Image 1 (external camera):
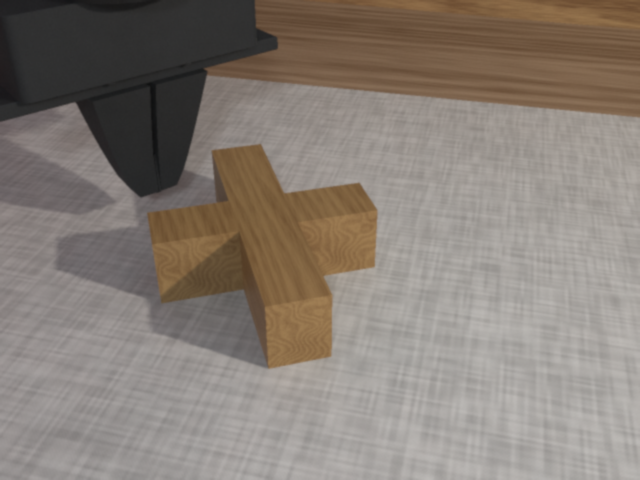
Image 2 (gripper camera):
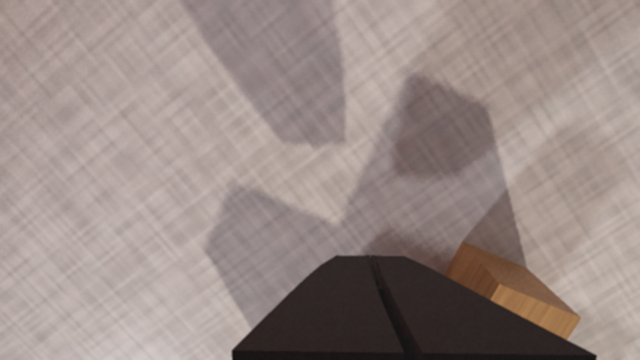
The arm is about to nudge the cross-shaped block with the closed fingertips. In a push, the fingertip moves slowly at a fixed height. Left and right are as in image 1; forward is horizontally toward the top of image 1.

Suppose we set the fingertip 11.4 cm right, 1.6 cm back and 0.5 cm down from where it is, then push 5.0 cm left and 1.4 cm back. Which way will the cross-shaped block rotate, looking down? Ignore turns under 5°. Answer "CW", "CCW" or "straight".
straight
